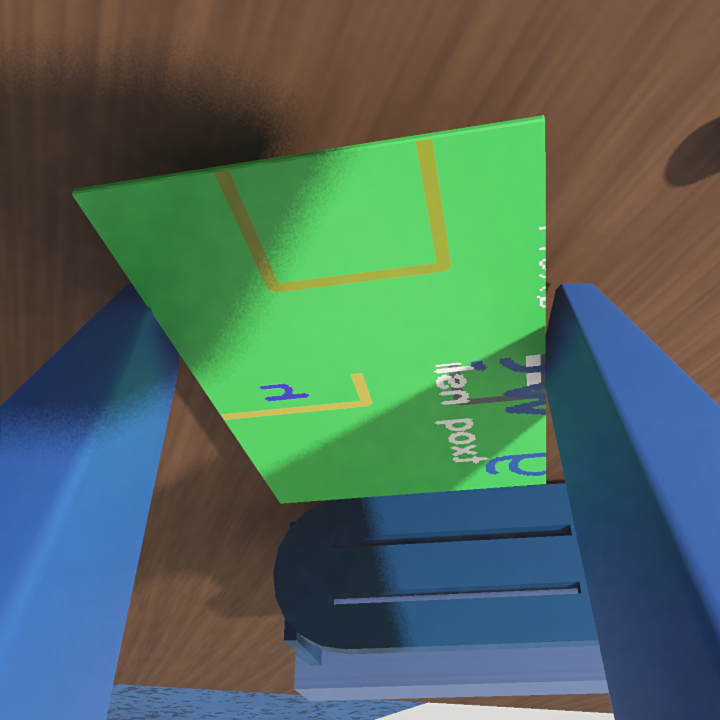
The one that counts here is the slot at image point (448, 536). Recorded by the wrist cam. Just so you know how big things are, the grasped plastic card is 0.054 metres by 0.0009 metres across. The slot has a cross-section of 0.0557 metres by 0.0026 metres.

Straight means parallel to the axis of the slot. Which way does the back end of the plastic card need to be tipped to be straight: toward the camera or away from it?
The back end needs to be tipped toward the camera.
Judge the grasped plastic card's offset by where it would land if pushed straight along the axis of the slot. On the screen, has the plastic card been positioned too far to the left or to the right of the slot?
It has been positioned too far to the left.
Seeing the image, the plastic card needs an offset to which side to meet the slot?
The right
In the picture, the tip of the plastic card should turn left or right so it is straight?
left
